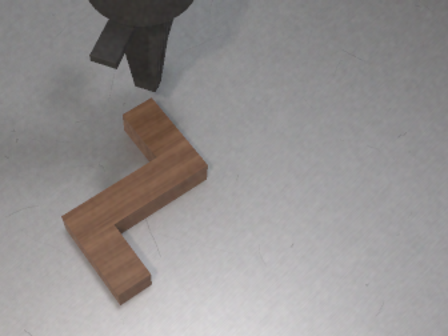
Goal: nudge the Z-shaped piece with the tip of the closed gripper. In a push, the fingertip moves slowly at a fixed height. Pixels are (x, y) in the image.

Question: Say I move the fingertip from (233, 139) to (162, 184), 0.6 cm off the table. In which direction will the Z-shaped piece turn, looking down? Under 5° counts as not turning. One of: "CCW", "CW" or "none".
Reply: none
